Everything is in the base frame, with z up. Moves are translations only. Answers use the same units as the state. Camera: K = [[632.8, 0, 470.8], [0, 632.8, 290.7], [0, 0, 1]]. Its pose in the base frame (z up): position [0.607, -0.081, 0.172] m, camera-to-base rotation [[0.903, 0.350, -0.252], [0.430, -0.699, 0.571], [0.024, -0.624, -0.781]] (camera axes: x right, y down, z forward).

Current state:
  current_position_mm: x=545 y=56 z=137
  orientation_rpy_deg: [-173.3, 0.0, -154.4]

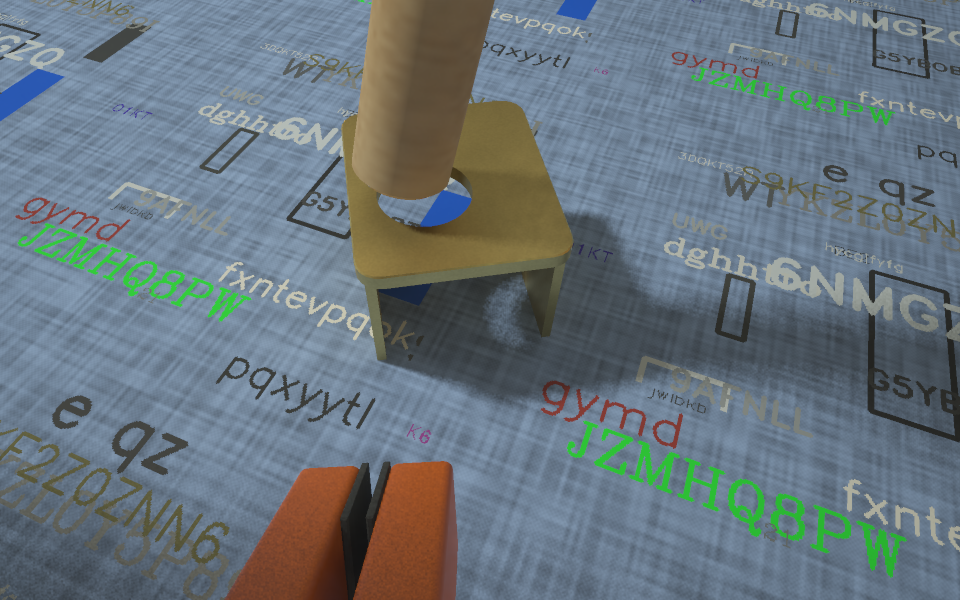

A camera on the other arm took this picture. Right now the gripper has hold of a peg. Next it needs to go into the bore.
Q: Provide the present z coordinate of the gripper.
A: 137

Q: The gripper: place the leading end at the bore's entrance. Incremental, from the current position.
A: x=6 y=4 z=-7
